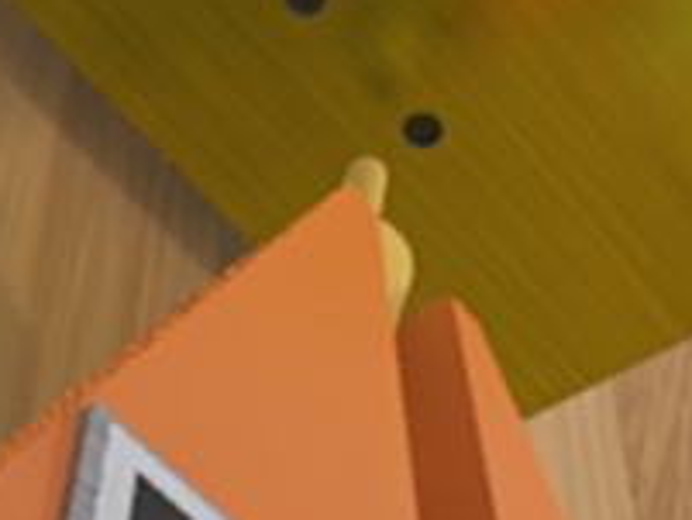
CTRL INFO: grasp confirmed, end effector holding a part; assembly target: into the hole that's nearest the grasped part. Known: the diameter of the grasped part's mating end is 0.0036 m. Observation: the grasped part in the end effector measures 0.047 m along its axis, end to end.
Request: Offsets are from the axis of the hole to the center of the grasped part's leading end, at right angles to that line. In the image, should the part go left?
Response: No

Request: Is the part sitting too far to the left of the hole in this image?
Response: Yes

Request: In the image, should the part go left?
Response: No
